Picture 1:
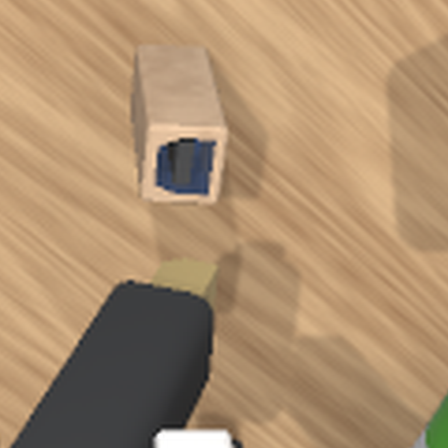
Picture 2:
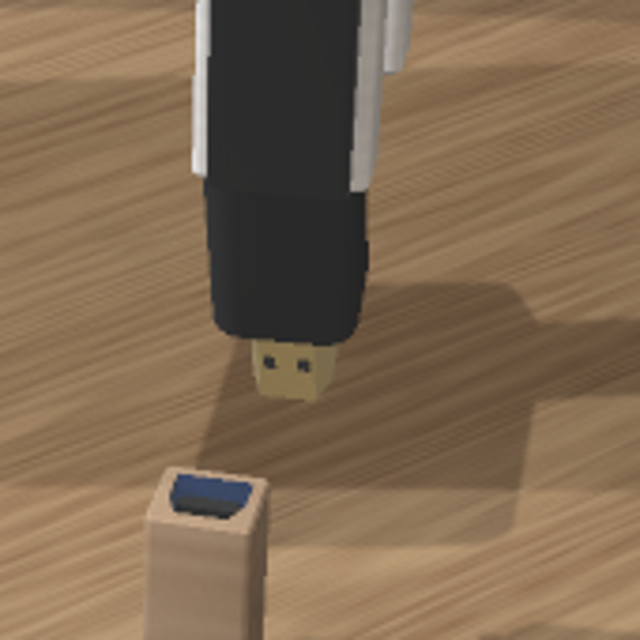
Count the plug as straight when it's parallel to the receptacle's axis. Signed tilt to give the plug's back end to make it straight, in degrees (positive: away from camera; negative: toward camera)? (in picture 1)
+6°
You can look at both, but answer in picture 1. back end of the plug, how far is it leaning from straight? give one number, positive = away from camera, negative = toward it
-6°
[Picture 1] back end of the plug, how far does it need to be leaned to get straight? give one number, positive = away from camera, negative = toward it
+6°
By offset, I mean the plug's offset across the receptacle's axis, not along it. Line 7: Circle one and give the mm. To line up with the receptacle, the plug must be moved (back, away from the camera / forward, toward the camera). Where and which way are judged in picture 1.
Forward, toward the camera, 8.1 mm
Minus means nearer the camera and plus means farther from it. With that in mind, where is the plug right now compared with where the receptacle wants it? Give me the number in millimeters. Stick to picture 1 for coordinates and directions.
+8.1 mm
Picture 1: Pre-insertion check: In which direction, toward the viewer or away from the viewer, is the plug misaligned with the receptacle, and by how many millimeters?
Away from the viewer, 8.1 mm
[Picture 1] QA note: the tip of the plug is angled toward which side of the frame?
Right
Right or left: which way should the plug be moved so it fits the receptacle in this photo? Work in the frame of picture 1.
right
